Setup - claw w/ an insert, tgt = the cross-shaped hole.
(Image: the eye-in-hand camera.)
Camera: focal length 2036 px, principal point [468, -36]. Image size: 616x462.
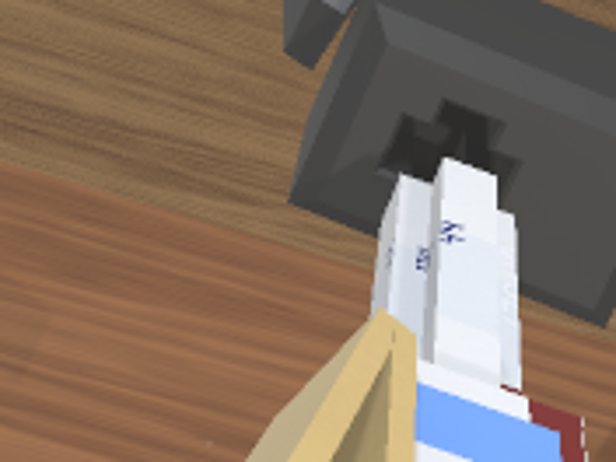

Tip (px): [448, 217]
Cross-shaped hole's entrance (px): [448, 166]
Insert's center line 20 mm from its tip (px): [443, 323]
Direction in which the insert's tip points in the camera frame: [0.01, -0.28, 0.96]
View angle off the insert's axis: 23°
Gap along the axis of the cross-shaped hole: 9.2 mm
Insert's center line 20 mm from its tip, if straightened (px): [443, 323]
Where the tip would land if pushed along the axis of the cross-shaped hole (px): [449, 176]
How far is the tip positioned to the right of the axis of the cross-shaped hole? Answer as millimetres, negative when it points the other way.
0.1
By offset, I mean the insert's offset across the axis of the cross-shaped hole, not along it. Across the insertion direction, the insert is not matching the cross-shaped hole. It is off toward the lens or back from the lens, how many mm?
Back from the lens, 0.9 mm.
